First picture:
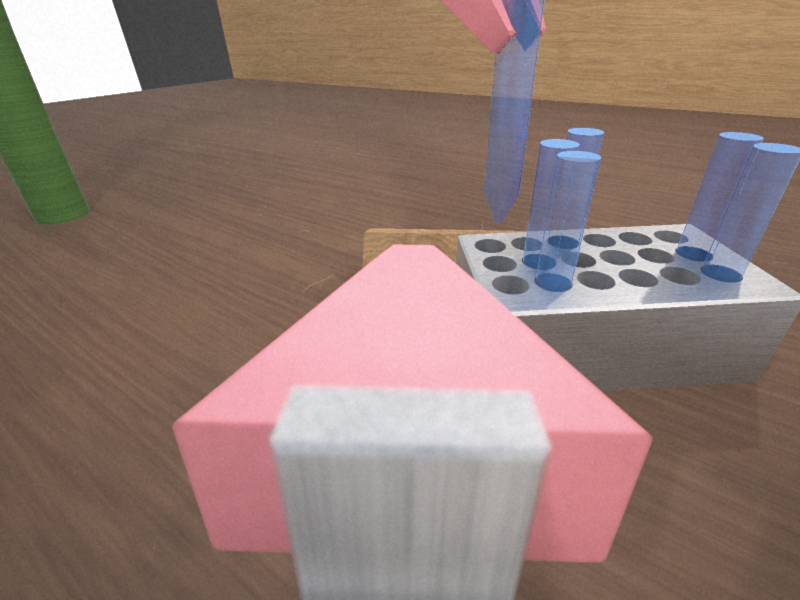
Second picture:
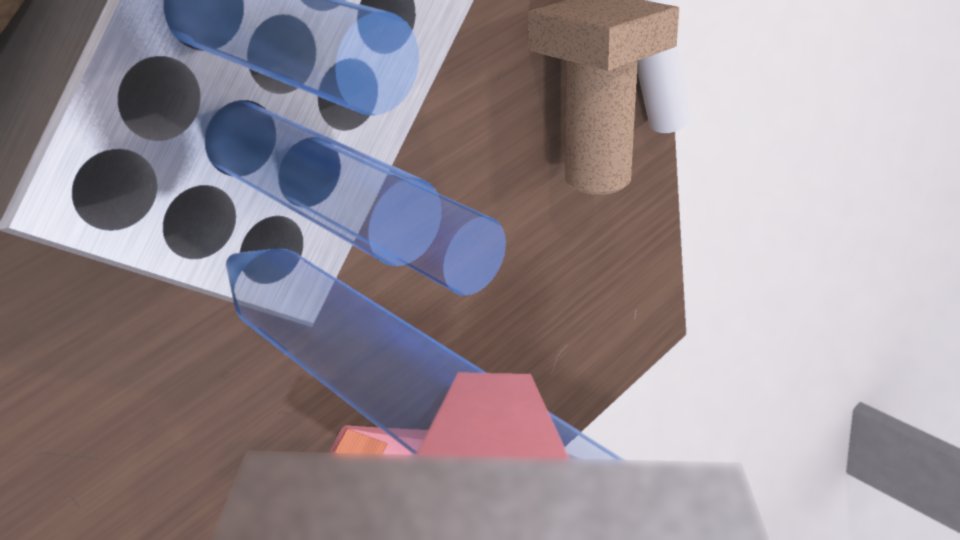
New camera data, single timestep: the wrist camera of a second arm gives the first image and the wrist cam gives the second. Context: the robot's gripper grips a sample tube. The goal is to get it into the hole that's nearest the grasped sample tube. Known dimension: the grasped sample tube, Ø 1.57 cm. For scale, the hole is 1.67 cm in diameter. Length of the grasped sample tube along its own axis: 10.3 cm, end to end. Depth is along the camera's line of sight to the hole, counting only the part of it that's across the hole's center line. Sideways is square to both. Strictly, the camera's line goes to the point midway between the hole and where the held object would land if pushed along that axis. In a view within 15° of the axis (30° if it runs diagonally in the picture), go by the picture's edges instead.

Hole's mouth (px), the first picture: (499, 263)
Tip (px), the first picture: (498, 221)
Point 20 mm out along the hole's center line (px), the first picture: (503, 226)
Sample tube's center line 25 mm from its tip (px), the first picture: (504, 168)
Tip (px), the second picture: (234, 262)
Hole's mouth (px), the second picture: (200, 222)
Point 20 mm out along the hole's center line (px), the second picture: (247, 254)
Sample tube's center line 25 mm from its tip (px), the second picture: (304, 311)
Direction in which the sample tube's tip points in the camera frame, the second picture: [-0.67, -0.35, 0.65]
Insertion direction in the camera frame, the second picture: [-0.67, -0.35, 0.65]
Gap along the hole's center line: 21 mm
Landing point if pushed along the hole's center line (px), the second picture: (185, 227)
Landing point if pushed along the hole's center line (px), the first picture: (494, 261)

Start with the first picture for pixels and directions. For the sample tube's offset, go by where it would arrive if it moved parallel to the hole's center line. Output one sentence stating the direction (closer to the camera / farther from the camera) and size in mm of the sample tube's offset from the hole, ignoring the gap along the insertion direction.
The sample tube is 2 mm farther from the camera.

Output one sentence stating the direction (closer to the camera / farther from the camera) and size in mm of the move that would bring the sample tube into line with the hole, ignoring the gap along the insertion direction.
Move it 2 mm closer to the camera.

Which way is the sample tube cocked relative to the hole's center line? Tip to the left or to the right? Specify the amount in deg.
0°

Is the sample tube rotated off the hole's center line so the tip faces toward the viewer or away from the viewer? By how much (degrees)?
0°

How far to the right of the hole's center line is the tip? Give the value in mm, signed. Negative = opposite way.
-3

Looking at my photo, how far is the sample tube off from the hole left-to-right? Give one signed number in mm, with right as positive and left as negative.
-3 mm

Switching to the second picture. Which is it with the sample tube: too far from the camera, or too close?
Too close to the camera, 2 mm.

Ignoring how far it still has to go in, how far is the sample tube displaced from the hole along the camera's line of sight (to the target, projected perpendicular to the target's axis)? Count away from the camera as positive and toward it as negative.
-2 mm
